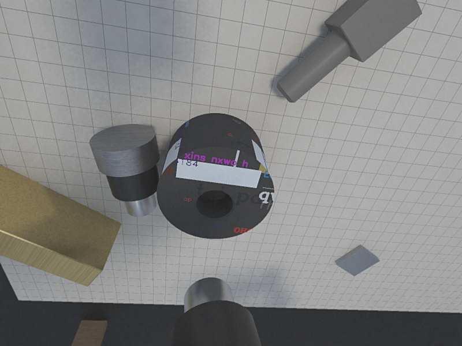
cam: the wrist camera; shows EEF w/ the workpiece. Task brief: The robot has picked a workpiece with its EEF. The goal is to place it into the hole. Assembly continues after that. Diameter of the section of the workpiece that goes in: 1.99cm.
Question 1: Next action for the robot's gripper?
Swing the workpiece's back end 7° to the left and 14° further from the camera, pivoting on its tip. Move the workpiece 2.7 mm to the right and 5.0 mm nearer to the camera. Then slide it straight in.
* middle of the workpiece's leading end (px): [208, 295]
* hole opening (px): [214, 205]
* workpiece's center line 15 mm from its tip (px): [212, 326]
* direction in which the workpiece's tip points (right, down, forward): [-0.20, -0.35, 0.92]
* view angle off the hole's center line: 40°
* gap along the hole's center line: 51.8 mm
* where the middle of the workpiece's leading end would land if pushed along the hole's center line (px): [209, 212]
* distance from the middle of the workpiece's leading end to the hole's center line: 5.7 mm
